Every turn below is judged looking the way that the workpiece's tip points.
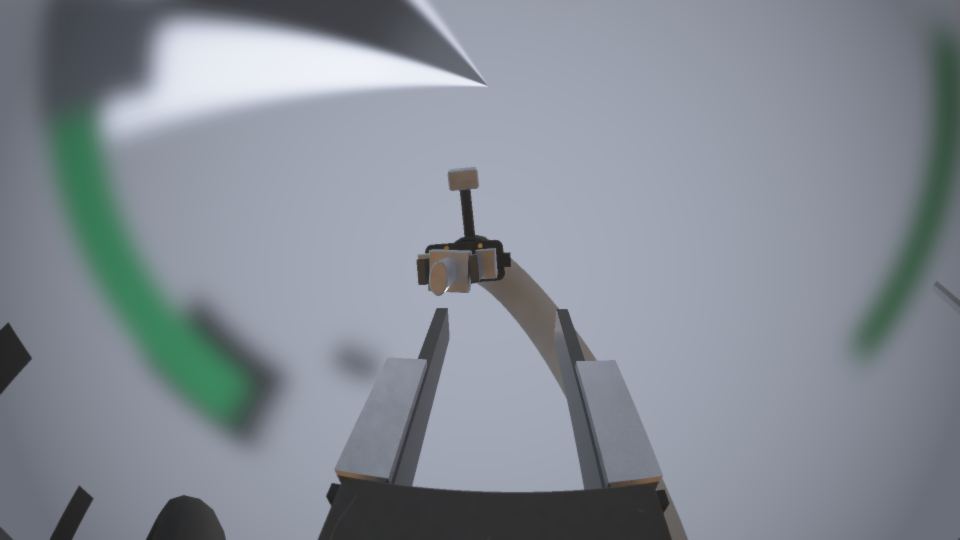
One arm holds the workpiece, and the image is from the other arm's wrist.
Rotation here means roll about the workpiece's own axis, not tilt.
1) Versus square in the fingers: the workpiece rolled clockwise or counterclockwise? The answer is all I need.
counterclockwise
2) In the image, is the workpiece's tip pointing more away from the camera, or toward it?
toward
